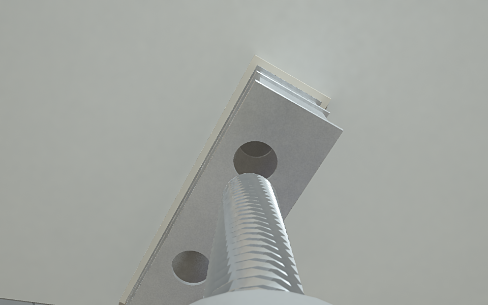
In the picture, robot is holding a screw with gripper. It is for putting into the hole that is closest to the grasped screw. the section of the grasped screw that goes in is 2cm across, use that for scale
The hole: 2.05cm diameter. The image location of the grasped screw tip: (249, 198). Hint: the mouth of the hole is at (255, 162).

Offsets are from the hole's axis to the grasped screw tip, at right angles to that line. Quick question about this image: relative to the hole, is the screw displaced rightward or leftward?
It's displaced leftward.

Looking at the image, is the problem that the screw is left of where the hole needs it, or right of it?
It's left of it.

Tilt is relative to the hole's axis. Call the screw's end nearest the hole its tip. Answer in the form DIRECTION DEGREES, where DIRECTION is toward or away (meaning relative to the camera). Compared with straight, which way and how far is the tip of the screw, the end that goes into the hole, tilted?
away 8

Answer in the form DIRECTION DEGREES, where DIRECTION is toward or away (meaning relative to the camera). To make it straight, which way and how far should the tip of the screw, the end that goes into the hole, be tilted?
toward 8

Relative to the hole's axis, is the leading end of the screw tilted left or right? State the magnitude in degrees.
left, 2°

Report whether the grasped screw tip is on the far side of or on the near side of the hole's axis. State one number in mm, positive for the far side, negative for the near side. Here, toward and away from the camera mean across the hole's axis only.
0
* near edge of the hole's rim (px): (256, 141)
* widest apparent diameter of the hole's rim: 45 px
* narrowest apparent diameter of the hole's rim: 42 px
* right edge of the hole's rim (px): (277, 163)
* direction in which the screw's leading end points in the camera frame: [0.00, -0.18, 0.98]
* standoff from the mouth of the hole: 41 mm
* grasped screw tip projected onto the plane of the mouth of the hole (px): (252, 161)
